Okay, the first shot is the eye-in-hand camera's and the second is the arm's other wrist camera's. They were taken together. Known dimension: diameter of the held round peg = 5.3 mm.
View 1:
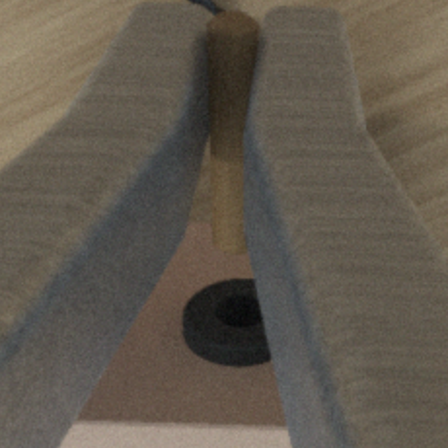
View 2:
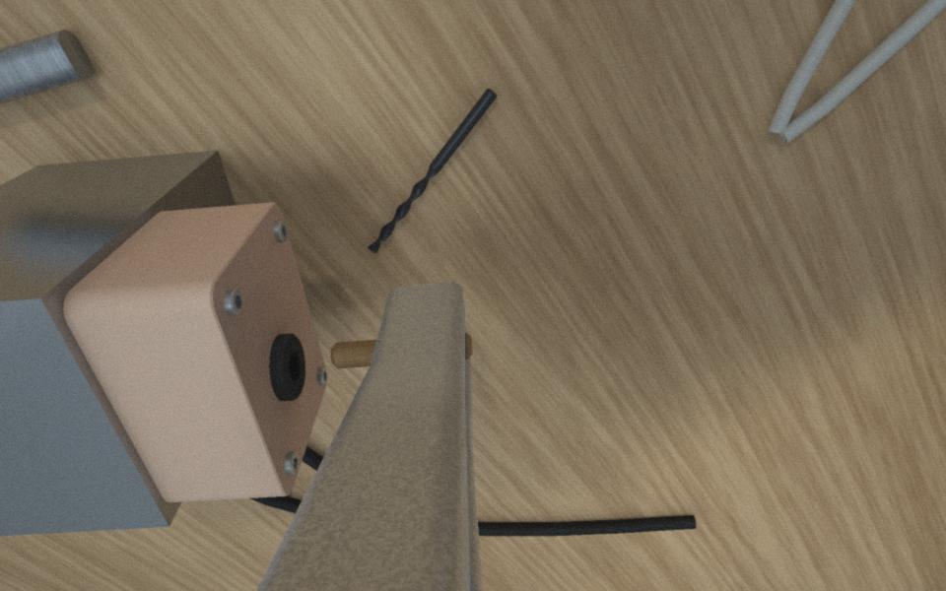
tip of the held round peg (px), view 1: (236, 246)
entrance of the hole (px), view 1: (241, 310)
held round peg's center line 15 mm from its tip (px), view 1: (234, 128)
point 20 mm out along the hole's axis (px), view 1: (240, 158)
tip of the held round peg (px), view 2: (333, 355)
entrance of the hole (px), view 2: (294, 366)
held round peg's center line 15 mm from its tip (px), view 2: (406, 350)
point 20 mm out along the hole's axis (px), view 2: (393, 359)
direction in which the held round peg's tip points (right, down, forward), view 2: [-1.00, 0.08, 0.05]
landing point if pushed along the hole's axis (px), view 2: (296, 358)
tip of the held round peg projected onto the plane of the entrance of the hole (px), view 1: (236, 300)
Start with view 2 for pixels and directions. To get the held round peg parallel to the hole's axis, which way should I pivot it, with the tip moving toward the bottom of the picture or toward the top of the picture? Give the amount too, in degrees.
0 degrees
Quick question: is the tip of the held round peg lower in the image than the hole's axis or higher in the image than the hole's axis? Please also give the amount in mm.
1.6 mm higher
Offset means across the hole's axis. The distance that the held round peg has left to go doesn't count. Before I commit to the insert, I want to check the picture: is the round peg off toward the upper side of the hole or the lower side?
It's off toward the upper side in the picture.
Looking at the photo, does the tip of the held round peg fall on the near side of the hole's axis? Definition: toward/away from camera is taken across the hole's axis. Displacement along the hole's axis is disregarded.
no
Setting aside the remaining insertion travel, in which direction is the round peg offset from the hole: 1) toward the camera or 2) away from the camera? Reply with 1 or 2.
2
